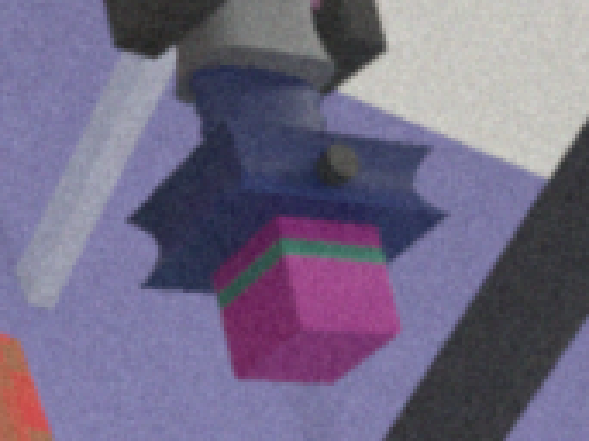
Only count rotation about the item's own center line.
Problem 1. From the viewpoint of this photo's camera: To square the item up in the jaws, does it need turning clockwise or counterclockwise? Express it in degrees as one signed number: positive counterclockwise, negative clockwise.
-10
